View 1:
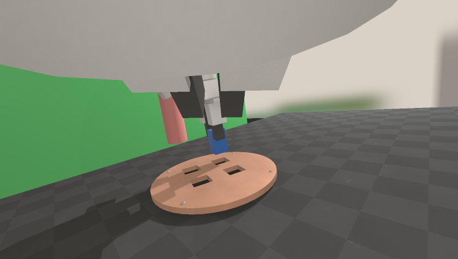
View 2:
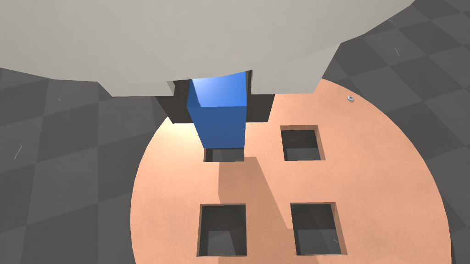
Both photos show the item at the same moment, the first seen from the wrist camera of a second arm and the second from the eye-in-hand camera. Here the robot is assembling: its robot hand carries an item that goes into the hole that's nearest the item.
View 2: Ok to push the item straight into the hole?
Not yet. Shift the item 1 mm to the left. Then slide it straight in.

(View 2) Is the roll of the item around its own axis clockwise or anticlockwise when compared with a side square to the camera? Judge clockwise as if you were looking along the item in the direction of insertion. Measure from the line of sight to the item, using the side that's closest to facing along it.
clockwise

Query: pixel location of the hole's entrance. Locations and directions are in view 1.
[220, 160]

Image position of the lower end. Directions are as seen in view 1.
[219, 151]

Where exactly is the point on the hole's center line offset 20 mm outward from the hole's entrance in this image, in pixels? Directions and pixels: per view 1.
[218, 150]

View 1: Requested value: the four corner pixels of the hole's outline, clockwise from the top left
[210, 161], [224, 157], [230, 160], [216, 165]

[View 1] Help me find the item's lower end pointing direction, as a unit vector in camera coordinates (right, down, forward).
[0.15, 0.97, 0.18]

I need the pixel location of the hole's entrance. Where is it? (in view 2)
[224, 143]

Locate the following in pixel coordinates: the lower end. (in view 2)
[224, 130]

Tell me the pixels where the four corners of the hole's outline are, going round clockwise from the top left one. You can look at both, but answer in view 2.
[205, 126], [243, 125], [244, 161], [203, 162]

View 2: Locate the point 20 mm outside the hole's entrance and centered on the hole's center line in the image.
[221, 128]

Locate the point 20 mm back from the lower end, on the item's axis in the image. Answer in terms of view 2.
[221, 111]

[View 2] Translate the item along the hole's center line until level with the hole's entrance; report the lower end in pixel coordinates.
[226, 142]

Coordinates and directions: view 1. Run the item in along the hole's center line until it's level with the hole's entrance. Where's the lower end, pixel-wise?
[220, 161]
